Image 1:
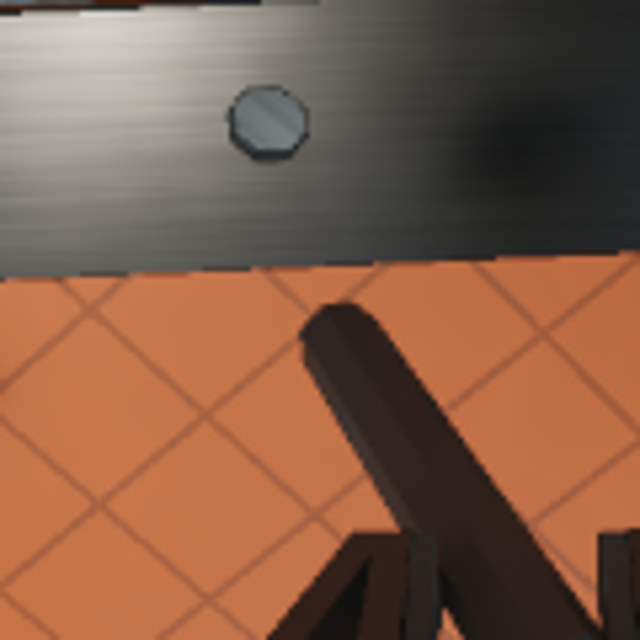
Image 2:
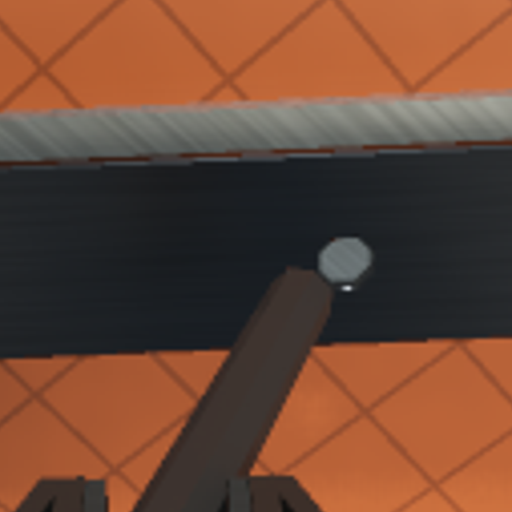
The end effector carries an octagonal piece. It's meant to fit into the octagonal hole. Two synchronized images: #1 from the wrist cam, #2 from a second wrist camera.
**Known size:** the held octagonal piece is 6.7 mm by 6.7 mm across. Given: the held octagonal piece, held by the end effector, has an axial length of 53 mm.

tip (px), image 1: (339,339)
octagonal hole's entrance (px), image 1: (267,124)
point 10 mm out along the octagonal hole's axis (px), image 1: (253,158)
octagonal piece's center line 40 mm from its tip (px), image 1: (492,575)
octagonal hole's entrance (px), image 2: (346,263)
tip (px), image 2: (301,296)
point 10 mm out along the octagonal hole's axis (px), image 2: (356,293)
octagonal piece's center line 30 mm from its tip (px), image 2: (223,438)
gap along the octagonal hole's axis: 30.5 mm
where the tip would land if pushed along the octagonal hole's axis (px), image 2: (278,202)
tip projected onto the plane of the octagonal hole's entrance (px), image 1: (367,208)

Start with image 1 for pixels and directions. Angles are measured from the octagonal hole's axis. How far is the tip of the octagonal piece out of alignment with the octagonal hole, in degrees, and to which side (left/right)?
18 degrees, left

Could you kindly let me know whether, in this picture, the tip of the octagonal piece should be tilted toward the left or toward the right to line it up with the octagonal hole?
The tip should be tilted toward the right.

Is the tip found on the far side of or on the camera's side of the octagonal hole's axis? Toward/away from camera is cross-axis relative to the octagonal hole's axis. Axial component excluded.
far side

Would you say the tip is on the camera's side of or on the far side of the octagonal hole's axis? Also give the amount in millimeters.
far side, 5.3 mm

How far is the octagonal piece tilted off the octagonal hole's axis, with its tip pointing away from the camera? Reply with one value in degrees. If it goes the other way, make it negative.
9

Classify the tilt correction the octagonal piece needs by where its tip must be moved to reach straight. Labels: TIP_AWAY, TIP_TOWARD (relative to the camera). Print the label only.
TIP_TOWARD
